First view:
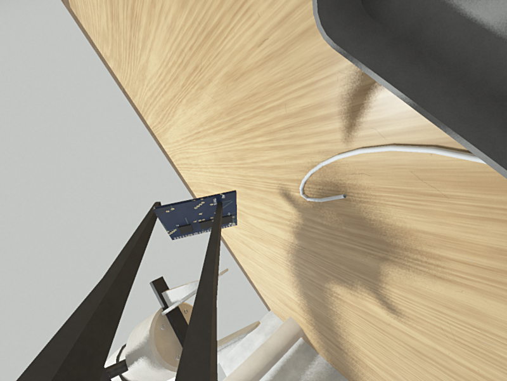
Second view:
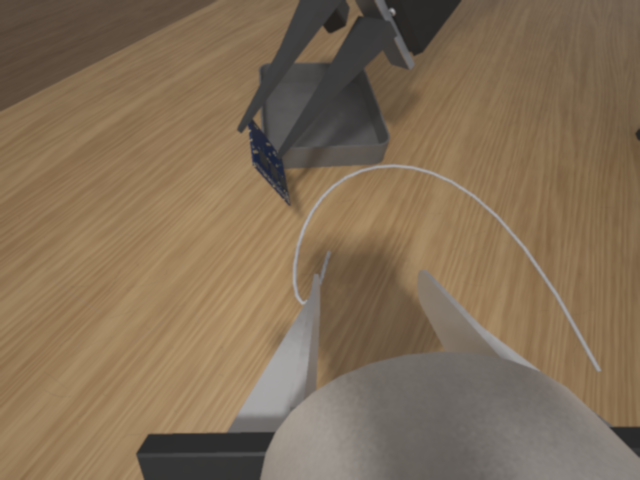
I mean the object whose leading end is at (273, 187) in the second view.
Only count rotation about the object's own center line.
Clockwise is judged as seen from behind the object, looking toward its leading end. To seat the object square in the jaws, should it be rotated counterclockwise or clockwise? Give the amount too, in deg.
clockwise, 15.1 degrees
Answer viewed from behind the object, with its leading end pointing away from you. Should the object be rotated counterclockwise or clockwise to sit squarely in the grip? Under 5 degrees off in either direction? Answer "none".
clockwise
